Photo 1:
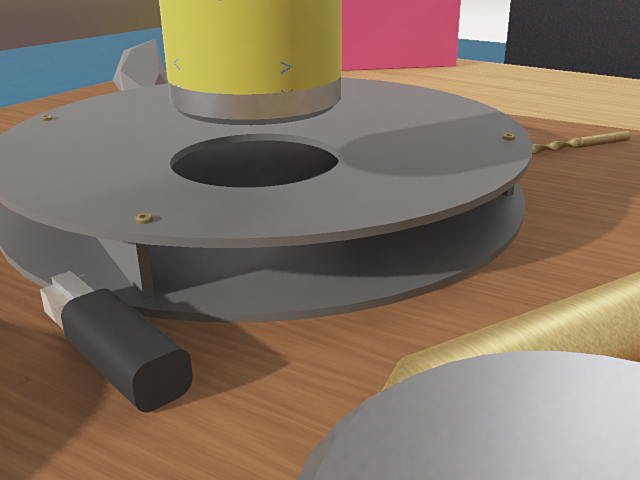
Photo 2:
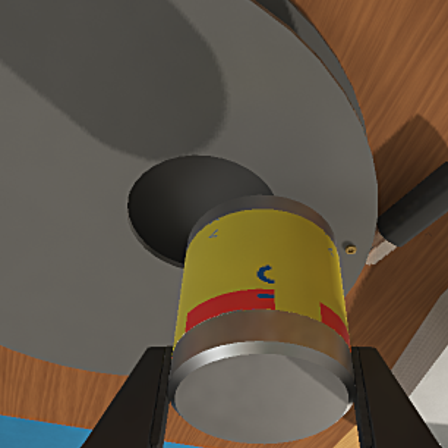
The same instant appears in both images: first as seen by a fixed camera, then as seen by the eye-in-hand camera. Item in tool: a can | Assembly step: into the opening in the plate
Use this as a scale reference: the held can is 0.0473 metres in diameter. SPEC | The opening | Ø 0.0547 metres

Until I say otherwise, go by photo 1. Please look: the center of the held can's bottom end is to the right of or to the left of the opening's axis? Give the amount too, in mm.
right, 1.2 mm

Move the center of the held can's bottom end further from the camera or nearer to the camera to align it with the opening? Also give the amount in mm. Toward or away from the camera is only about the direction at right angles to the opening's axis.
further, 22.1 mm

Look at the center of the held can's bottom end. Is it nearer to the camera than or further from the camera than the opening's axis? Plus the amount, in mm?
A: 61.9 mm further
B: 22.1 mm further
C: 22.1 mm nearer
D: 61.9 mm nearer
C
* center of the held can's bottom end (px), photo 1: (257, 104)
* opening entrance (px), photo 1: (255, 157)
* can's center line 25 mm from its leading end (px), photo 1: (252, 10)
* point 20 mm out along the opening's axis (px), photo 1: (252, 96)
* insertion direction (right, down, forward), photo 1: [0.01, 0.91, 0.42]
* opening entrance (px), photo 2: (203, 219)
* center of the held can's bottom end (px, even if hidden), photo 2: (262, 249)
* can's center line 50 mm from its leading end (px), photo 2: (261, 385)
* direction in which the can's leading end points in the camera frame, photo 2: [0.00, -0.72, 0.69]
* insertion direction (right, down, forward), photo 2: [0.00, -0.72, 0.69]
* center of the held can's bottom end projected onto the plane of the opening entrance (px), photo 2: (262, 203)
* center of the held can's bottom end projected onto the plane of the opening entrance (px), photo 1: (260, 180)
